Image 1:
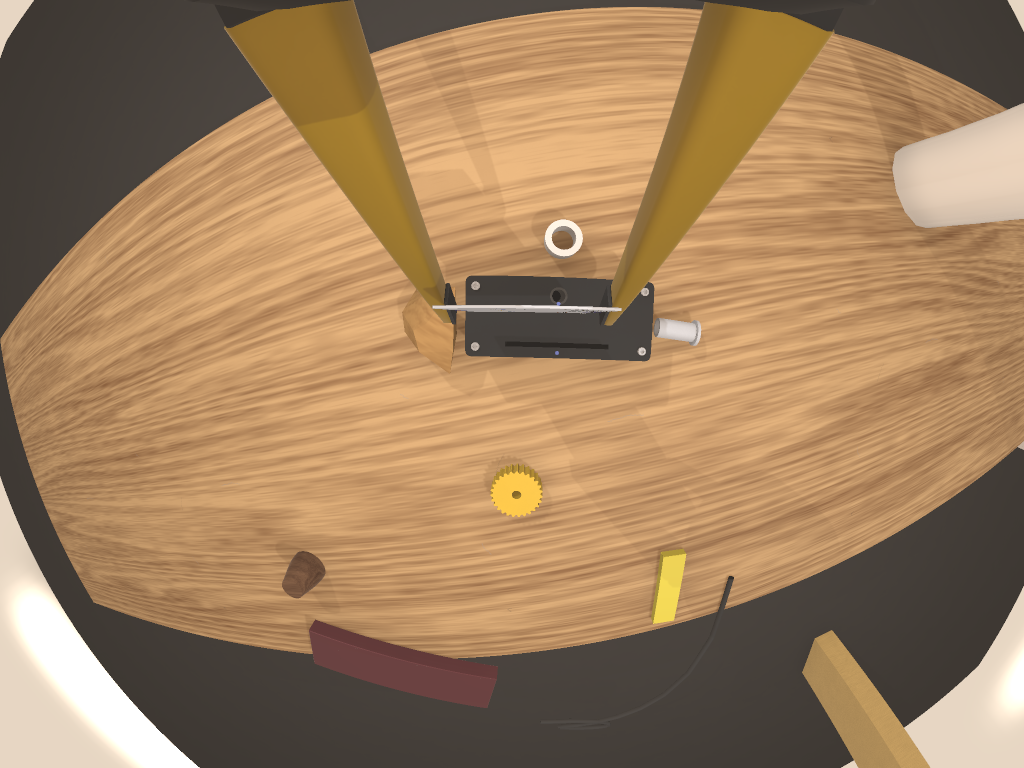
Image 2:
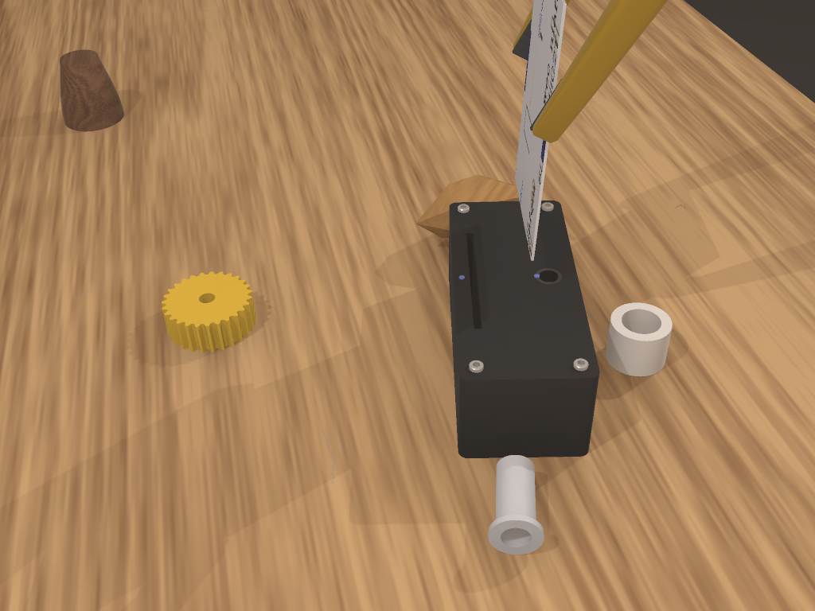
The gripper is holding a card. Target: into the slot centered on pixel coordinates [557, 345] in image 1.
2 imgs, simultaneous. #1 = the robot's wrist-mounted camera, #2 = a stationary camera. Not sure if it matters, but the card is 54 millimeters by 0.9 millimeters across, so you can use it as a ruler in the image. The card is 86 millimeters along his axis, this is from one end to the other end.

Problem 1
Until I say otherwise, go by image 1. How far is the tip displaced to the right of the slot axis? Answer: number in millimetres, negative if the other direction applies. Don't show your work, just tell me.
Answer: -15.0
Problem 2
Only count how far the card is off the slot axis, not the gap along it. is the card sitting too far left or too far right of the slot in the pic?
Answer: too far left
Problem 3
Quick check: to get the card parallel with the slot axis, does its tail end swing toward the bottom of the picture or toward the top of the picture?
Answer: down
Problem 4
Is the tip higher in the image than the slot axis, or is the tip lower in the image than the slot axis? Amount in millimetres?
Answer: higher, 18.5 mm
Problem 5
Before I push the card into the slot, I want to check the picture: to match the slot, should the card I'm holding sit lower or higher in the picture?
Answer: lower
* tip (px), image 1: (529, 311)
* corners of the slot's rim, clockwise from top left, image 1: (505, 341), (608, 344), (608, 349), (505, 346)
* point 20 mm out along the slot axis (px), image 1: (560, 350)
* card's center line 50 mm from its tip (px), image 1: (528, 309)
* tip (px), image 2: (523, 217)
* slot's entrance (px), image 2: (473, 277)
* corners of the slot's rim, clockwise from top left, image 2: (466, 233), (473, 232), (482, 328), (474, 328)
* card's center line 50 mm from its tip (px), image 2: (539, 84)
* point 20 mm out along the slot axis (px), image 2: (474, 230)
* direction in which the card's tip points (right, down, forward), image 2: [-0.02, 0.79, 0.62]
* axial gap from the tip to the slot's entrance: 14.8 mm
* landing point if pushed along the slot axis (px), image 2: (521, 251)
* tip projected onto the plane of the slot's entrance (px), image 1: (529, 310)
